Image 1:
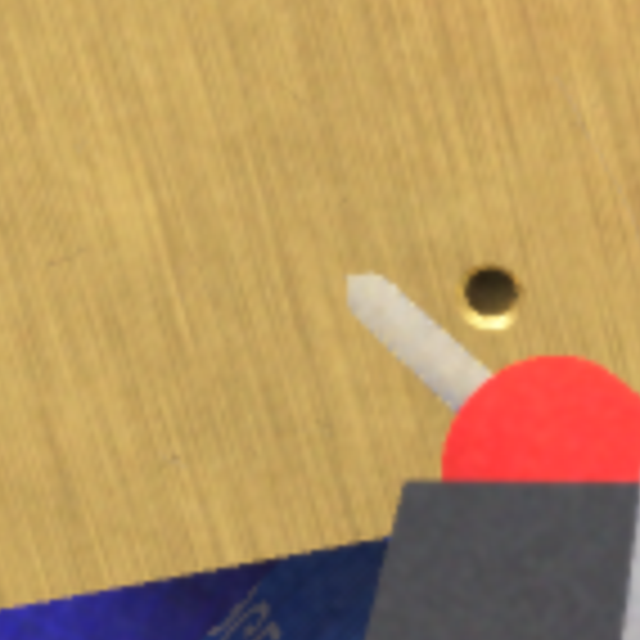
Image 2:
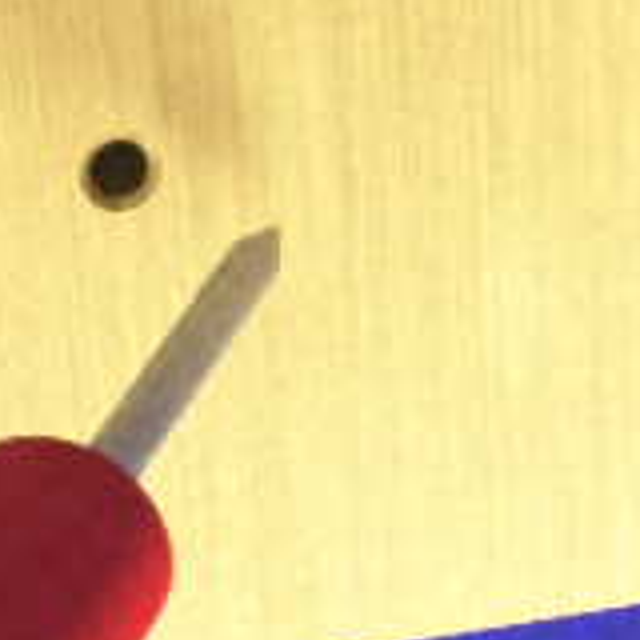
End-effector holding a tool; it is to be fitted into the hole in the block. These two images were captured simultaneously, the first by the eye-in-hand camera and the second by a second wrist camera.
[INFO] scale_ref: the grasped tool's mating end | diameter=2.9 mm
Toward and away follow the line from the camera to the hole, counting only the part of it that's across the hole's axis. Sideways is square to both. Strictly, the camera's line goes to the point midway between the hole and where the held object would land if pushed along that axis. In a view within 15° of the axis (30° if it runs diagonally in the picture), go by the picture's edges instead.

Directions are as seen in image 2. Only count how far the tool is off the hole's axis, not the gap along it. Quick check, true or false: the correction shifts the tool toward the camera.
True
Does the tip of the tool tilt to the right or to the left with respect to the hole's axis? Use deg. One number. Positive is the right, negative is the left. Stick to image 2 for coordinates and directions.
24
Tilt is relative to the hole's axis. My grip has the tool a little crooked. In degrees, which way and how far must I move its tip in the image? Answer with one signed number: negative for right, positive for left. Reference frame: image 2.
24°
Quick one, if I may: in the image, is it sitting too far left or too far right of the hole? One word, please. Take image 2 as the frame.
right
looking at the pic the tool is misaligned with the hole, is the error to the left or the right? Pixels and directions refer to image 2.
to the right
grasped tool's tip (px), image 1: (349, 277)
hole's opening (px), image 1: (490, 296)
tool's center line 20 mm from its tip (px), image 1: (451, 372)
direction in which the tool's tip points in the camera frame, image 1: [-0.42, -0.24, 0.87]
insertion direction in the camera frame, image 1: [0.00, -0.34, 0.94]
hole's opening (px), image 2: (120, 172)
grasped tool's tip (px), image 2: (276, 228)
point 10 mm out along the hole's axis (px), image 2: (143, 245)
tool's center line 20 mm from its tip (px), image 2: (160, 395)
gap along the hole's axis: 2.2 mm
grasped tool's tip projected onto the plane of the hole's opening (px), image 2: (269, 213)
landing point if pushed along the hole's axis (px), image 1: (354, 264)
